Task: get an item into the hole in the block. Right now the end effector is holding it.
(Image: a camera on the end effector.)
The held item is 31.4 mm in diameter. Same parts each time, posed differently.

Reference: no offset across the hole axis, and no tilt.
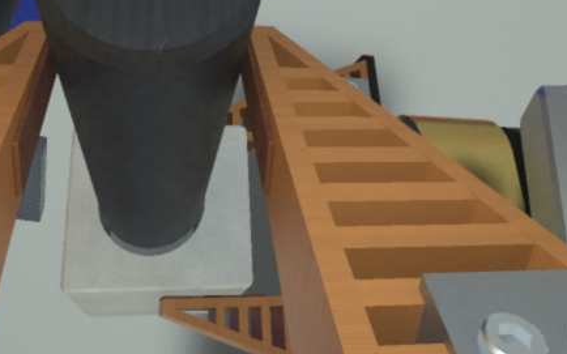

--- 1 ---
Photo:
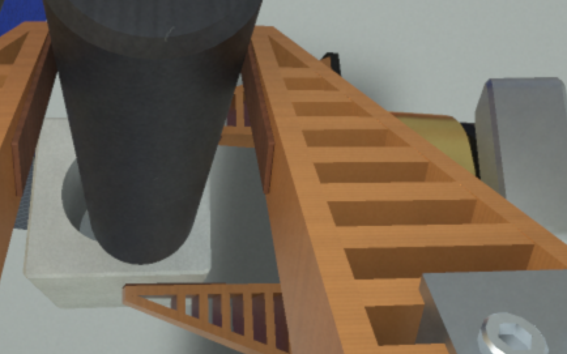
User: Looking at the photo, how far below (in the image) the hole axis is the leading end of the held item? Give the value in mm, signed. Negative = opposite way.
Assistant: +9.6
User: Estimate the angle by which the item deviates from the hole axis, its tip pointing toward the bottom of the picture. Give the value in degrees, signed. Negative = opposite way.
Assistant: +1.9
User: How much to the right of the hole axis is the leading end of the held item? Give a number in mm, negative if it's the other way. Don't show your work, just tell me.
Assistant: +9.9
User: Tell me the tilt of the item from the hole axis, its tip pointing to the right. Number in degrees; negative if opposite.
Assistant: -0.9
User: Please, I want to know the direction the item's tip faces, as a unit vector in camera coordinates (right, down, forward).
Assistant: [-0.14, 0.50, 0.85]
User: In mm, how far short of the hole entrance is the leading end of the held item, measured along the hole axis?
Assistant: Can't tell exactly from nearly end-on: about 0 to 24 mm. A side view would settle it.

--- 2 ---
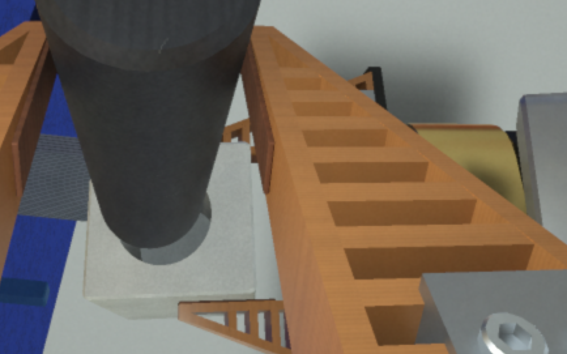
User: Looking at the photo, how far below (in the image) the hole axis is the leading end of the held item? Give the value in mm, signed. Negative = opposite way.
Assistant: +0.4
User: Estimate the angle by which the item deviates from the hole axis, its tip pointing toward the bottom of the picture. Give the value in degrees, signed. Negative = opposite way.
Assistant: +0.2
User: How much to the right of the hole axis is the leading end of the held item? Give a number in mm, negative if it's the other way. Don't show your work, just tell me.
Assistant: -0.5
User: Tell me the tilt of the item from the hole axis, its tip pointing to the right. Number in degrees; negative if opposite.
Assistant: -6.8
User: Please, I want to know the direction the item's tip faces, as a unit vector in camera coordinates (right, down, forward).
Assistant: [-0.12, 0.47, 0.88]
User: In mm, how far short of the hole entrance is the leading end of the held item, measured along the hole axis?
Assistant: Can't tell exactly from nearly end-on: about 15 to 41 mm. A side view would settle it.

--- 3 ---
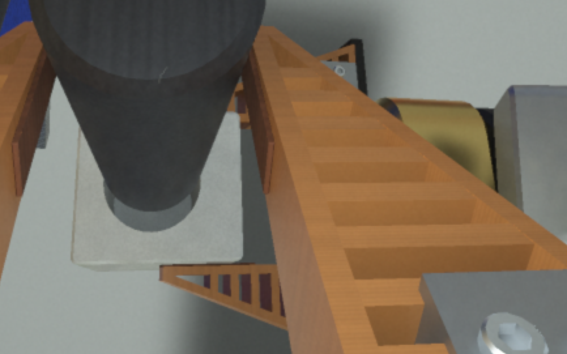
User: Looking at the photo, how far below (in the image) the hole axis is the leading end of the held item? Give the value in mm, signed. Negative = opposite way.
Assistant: -3.0
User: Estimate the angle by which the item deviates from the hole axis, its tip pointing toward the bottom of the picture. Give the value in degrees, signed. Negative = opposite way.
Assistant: 0.0
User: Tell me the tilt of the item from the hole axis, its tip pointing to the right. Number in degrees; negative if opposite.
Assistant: 0.0
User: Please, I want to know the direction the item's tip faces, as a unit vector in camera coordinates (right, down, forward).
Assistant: [-0.12, 0.37, 0.92]
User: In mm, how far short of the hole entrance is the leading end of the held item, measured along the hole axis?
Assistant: Can't tell exactly from nearly end-on: about 11 to 37 mm. A side view would settle it.

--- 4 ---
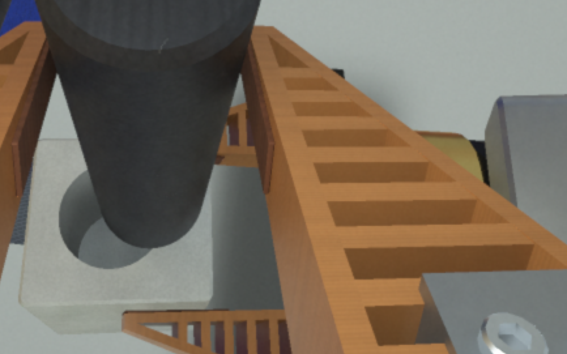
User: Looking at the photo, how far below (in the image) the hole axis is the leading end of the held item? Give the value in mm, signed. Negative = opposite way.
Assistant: -3.4
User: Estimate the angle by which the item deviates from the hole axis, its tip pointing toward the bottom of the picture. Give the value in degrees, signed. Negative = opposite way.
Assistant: -1.9
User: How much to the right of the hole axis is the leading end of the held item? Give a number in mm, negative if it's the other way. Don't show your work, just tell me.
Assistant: +11.9
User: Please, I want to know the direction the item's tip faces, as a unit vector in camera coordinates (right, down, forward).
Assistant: [-0.12, 0.47, 0.88]
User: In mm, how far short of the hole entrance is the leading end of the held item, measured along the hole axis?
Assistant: Can't tell exactly from nearly end-on: about 0 to 20 mm. A side view would settle it.

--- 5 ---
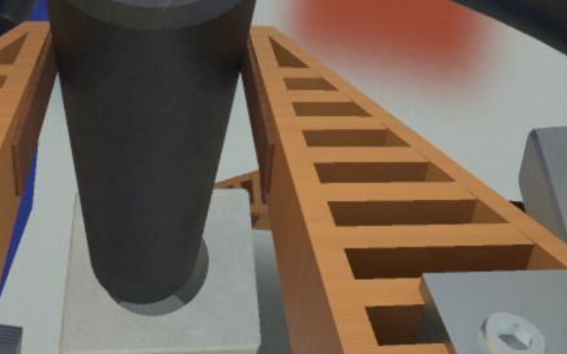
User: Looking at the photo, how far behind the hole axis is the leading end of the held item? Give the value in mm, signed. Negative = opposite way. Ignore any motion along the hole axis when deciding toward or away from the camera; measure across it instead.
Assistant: -1.5
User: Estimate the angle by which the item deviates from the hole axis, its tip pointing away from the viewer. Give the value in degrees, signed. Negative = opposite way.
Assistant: +6.4
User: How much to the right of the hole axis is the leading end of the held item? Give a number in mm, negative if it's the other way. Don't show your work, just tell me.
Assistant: -3.2
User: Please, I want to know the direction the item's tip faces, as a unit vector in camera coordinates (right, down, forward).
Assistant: [-0.13, 0.59, 0.79]
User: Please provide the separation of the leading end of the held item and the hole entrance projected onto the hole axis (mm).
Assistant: 10.7
